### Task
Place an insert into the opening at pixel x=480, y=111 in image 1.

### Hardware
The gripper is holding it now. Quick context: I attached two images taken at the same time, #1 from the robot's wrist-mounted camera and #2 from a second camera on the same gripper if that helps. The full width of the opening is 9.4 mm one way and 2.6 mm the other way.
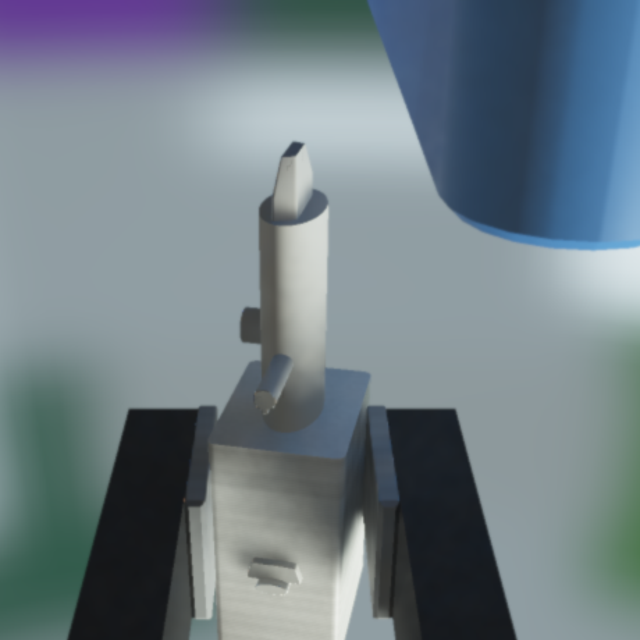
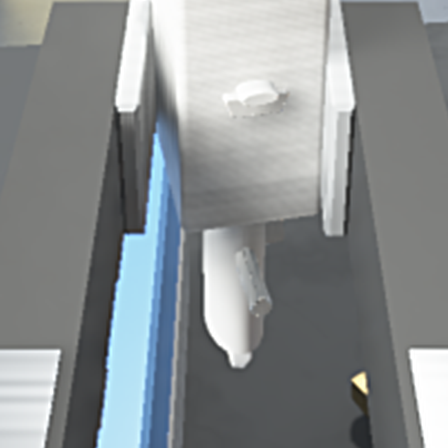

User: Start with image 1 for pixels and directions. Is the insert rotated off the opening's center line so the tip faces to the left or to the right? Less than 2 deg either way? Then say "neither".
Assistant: neither
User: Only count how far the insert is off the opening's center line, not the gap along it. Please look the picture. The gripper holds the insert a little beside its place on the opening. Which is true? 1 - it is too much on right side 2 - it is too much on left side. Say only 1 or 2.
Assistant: 2
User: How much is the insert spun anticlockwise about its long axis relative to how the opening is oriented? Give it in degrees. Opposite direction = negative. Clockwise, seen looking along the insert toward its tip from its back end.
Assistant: 12
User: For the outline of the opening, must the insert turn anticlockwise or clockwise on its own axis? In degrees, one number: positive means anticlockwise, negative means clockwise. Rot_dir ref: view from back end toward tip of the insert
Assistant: -12
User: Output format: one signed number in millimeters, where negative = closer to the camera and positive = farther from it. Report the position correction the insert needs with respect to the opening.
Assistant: -2
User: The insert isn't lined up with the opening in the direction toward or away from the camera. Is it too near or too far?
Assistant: Too far
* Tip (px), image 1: [293, 149]
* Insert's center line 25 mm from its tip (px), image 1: [293, 376]
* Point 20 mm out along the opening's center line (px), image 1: [462, 310]
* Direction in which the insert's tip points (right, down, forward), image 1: [0.00, -0.86, -0.52]
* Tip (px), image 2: [234, 351]
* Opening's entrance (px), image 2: [92, 398]
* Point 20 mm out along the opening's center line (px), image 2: [81, 276]
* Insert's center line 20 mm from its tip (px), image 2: [234, 226]
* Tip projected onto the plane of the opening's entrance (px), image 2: [234, 376]
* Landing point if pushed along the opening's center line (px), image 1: [293, 102]
